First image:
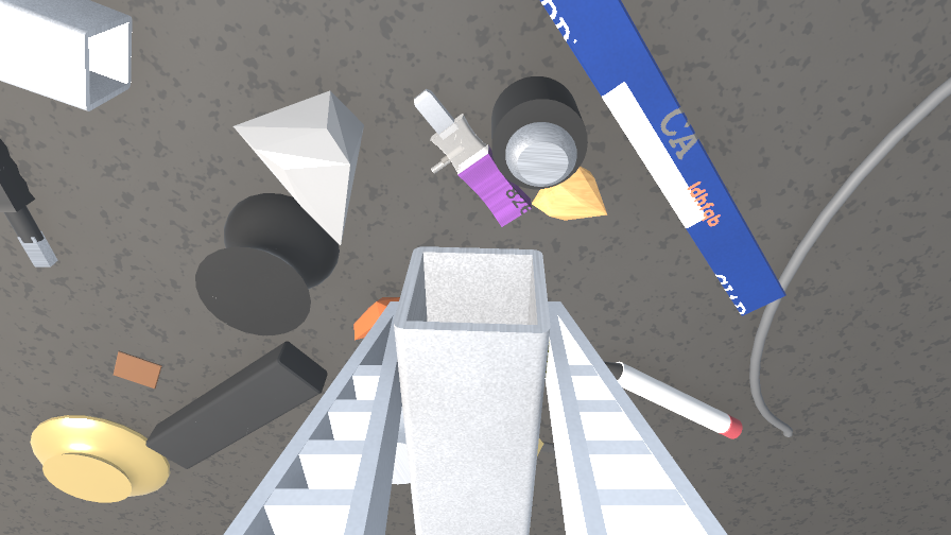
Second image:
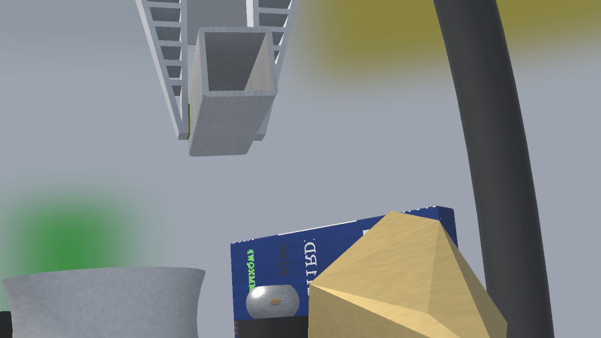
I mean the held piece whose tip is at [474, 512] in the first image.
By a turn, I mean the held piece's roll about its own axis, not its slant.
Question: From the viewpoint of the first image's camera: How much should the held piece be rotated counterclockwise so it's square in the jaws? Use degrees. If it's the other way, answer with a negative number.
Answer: 2.7
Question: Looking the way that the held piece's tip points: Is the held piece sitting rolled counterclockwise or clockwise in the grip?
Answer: Clockwise
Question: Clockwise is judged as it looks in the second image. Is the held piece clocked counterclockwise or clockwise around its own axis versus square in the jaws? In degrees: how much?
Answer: 2.7 degrees counterclockwise
